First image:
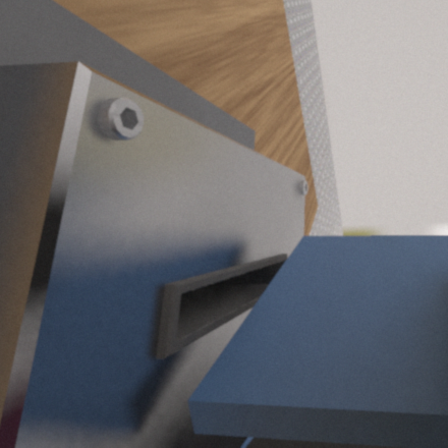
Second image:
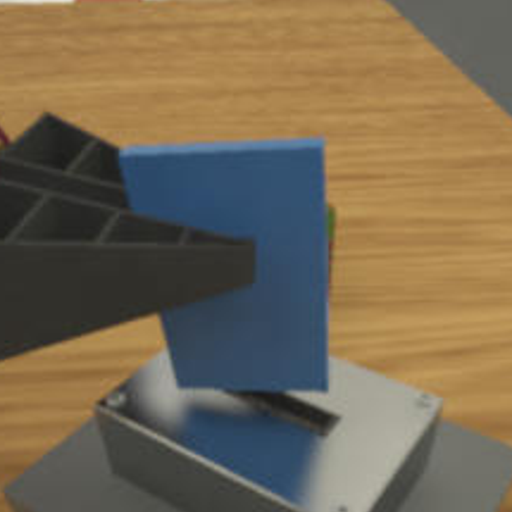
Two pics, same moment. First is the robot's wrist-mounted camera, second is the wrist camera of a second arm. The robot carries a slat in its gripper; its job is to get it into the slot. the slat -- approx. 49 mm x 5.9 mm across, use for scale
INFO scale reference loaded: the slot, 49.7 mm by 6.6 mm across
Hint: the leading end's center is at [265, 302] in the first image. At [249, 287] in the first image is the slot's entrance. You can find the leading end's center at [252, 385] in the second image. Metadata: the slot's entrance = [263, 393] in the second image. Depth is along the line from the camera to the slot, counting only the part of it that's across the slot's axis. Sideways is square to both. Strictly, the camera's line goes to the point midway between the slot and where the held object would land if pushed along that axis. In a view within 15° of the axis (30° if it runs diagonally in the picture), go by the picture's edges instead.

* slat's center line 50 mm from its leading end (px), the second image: [232, 237]
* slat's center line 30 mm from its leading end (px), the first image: [402, 305]
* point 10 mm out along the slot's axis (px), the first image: [293, 285]
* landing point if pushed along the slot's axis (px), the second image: [253, 396]
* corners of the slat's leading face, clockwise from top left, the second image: [181, 378], [329, 381], [328, 392], [177, 389]
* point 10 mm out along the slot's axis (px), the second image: [263, 369]

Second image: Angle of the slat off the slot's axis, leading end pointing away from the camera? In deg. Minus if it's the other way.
-1

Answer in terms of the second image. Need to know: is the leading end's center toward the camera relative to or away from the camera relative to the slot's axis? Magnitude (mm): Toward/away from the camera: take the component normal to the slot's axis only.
toward, 1.2 mm

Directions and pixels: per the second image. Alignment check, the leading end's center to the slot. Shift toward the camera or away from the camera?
away

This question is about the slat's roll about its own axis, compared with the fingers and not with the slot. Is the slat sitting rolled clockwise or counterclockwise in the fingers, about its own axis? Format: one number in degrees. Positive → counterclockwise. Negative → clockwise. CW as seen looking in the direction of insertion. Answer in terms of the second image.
0

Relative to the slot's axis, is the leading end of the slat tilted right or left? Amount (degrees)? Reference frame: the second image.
right, 5°

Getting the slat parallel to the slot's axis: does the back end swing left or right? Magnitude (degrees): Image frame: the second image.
right, 5°

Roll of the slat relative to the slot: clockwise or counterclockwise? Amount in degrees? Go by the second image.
counterclockwise, 26°

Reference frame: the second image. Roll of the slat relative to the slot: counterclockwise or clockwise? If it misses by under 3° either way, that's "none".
counterclockwise
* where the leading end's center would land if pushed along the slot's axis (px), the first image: [244, 303]

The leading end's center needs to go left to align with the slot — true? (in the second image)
no
